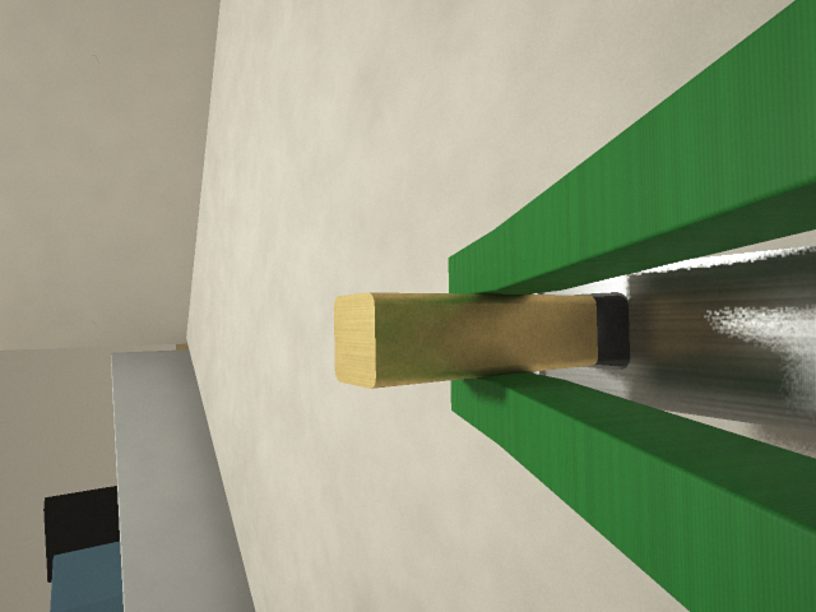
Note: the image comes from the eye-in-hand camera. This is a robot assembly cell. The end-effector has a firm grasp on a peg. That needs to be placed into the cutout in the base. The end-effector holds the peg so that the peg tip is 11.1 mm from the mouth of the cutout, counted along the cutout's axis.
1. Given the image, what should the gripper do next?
It's lined up and straight, so push it straight in.
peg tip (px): [568, 330]
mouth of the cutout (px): [595, 330]
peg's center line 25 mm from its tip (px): [492, 333]
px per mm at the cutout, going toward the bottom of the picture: 3.9
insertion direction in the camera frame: [0.85, 0.00, 0.53]
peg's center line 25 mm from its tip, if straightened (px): [492, 333]
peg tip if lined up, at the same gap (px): [567, 331]
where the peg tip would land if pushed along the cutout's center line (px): [596, 329]
